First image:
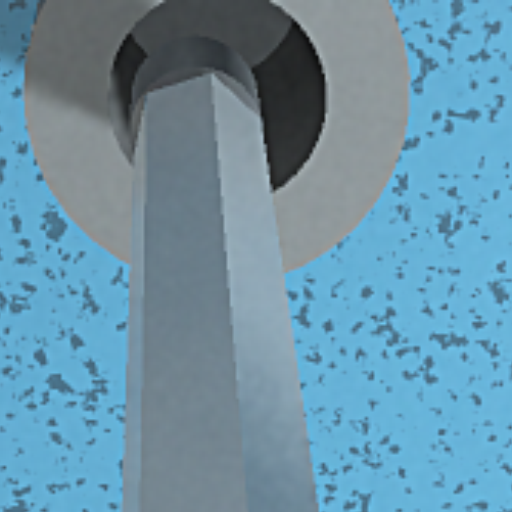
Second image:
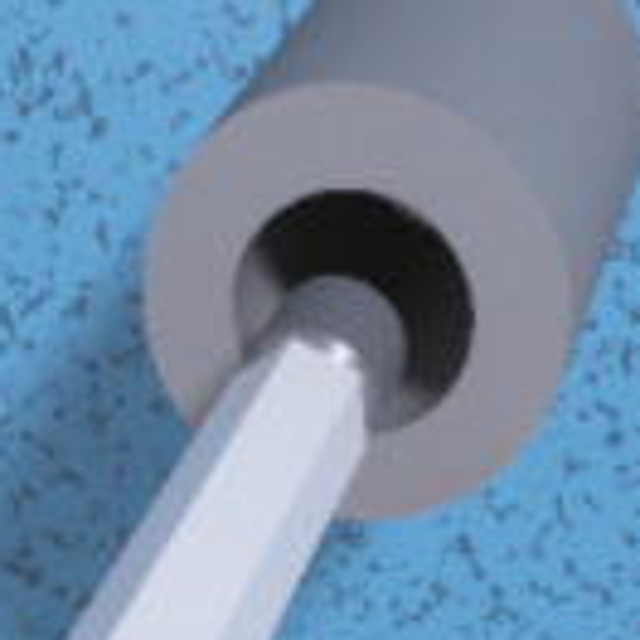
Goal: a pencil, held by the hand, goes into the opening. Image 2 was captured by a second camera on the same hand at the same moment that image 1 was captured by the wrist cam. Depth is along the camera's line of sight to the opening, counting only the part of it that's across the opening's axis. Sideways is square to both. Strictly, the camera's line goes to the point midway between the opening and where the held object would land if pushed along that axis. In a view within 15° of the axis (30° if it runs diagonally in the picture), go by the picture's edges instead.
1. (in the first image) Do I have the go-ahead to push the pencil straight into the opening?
Yes. It's lined up and straight, so guide it straight in.
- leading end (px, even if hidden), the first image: (194, 96)
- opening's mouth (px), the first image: (217, 100)
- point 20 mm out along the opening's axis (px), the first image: (225, 195)
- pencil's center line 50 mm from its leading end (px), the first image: (211, 397)
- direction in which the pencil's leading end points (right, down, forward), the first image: [-0.05, -0.53, 0.85]
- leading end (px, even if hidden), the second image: (340, 340)
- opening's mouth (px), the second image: (351, 316)
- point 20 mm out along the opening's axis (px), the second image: (264, 469)
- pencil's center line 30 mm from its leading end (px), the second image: (200, 586)
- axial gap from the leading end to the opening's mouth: 0.2 mm
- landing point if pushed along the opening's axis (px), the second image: (341, 339)
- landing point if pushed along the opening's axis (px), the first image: (194, 95)
